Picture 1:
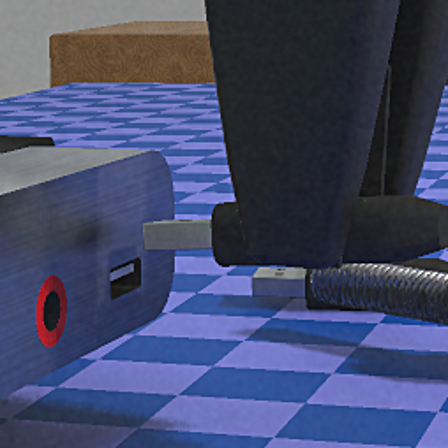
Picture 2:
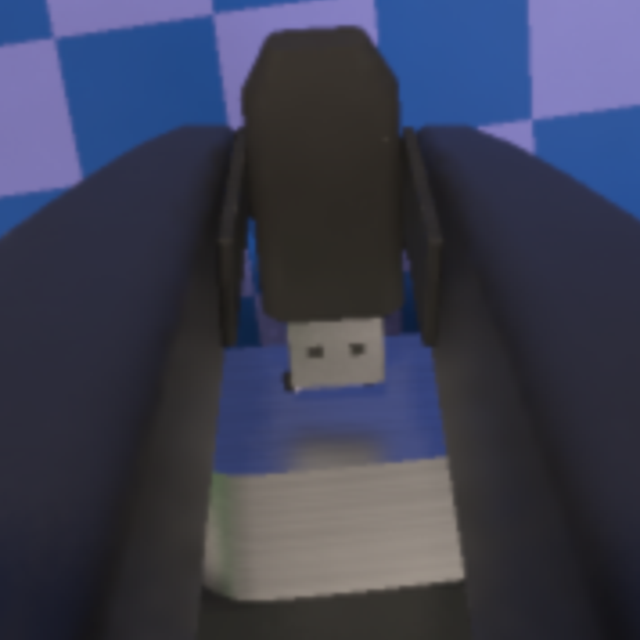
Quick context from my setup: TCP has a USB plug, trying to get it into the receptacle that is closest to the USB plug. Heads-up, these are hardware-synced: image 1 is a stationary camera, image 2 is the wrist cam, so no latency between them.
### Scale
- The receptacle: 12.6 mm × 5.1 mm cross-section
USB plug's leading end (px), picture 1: (155, 235)
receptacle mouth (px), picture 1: (125, 278)
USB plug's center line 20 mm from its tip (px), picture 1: (276, 232)
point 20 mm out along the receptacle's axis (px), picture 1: (242, 285)
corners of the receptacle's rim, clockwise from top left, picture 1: (110, 269), (140, 256), (141, 286), (110, 300)
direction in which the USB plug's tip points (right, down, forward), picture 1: [-0.93, 0.05, 0.36]
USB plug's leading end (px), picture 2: (338, 374)
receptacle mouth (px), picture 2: (328, 378)
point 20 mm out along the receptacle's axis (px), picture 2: (326, 250)
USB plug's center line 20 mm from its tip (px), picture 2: (329, 244)
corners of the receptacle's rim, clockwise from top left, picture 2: (281, 371), (370, 363), (376, 384), (284, 392)
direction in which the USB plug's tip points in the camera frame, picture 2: [0.06, 0.88, 0.46]
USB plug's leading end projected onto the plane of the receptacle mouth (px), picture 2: (338, 408)
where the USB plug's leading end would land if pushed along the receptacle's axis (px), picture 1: (124, 233)
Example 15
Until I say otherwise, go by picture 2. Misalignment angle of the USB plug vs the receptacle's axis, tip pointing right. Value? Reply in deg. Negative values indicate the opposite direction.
+2
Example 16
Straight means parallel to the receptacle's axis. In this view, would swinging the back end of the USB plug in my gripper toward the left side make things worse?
Yes
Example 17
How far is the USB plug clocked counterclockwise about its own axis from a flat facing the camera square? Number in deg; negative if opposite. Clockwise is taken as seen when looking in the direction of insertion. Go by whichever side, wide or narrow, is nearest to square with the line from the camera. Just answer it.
-1
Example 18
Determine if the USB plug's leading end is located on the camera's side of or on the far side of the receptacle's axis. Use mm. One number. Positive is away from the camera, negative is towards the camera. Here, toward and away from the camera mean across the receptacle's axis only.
-7.2
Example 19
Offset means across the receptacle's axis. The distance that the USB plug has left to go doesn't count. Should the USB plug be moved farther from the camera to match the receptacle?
Yes
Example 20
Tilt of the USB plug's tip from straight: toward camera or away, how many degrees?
Away, 4°
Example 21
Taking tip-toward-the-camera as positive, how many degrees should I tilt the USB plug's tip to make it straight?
4 degrees
